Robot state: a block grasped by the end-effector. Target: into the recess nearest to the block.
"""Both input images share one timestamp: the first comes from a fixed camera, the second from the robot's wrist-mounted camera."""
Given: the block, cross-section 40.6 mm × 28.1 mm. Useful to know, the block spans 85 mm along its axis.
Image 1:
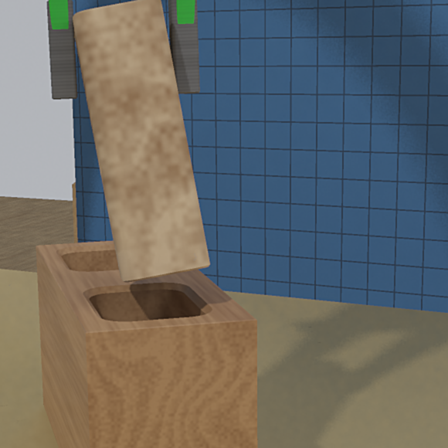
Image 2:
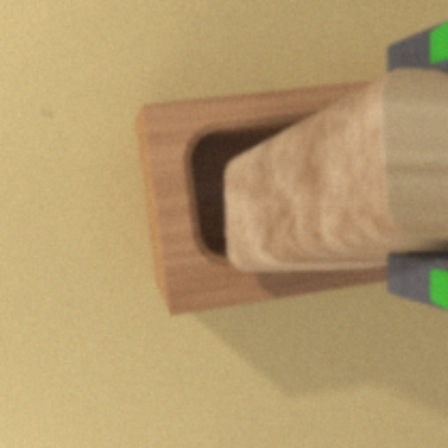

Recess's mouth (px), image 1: (145, 300)
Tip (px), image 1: (163, 272)
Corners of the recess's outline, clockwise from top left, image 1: (85, 288), (179, 282), (211, 313), (107, 321)
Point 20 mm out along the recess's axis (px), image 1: (144, 240)
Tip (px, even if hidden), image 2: (304, 213)
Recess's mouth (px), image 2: (284, 187)
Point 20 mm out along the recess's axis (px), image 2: (299, 187)
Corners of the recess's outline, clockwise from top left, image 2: (187, 133), (362, 113), (377, 238), (204, 263)
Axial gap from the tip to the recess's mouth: 0.85 cm
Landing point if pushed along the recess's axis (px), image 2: (297, 212)
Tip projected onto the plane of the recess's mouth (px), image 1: (164, 297)
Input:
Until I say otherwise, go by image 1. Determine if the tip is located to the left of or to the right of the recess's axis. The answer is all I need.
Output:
Right
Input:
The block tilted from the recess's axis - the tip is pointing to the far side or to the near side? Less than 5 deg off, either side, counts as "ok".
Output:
Near side
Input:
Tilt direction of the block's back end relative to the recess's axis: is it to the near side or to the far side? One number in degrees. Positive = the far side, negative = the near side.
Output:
10
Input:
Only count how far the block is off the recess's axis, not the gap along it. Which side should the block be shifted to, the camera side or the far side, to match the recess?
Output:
The camera side, 3.8 mm.
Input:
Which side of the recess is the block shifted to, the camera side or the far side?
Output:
The far side, 3.8 mm.
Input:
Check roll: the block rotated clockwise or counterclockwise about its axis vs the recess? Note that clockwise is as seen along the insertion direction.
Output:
Clockwise
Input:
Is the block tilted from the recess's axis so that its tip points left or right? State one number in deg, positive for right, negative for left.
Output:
9
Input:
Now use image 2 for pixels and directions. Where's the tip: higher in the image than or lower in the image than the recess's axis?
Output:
Lower
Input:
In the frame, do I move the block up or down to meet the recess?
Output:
up
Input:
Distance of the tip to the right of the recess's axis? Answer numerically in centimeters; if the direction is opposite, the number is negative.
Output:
0.33
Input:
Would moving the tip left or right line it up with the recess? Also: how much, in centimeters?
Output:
0.33 cm left
